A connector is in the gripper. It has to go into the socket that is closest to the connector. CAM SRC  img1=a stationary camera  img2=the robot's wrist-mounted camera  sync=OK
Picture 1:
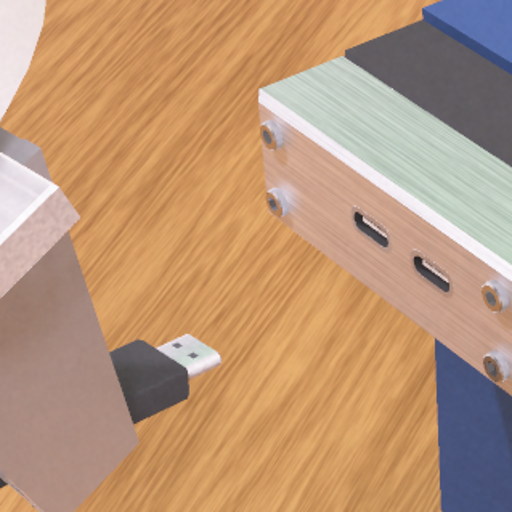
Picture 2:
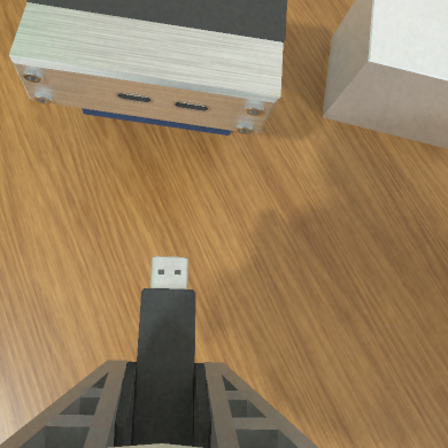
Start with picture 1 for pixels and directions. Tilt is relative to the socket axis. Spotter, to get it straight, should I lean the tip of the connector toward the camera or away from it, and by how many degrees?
Toward the camera, 7°
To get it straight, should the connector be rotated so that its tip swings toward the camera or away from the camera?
Toward the camera
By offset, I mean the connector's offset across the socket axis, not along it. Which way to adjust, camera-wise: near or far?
Far.
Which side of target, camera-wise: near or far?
Near.
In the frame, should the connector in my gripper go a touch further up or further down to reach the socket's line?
down
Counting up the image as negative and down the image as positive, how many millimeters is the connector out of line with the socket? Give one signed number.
-4 mm
